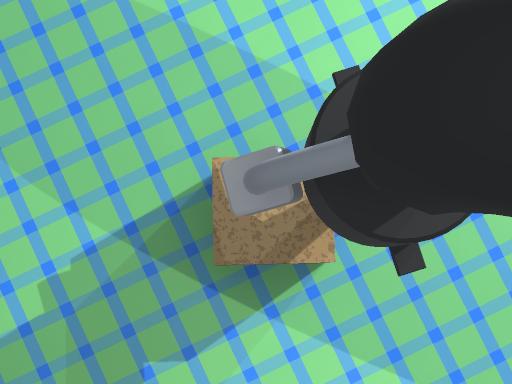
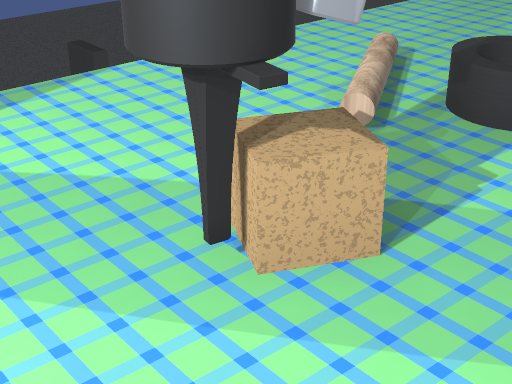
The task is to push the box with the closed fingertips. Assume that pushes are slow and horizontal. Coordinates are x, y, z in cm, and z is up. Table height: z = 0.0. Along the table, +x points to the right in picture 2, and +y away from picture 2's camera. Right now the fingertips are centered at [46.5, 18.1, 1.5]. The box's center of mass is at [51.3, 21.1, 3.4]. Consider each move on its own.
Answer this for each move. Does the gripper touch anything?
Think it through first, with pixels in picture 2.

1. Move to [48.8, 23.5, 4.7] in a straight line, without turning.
Path of the gripper's tip: [217, 240] to [258, 148]
Height above the table: 1.5 cm to 4.7 cm
After 1.8 cm, a finger hits the box at [244, 144].
Answer: Yes.

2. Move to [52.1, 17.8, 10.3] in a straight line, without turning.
Path of the gripper's tip: [217, 240] to [325, 89]
Height above the table: 1.5 cm to 10.3 cm
After 1.9 cm, a finger hits the box at [251, 154].
Answer: Yes.
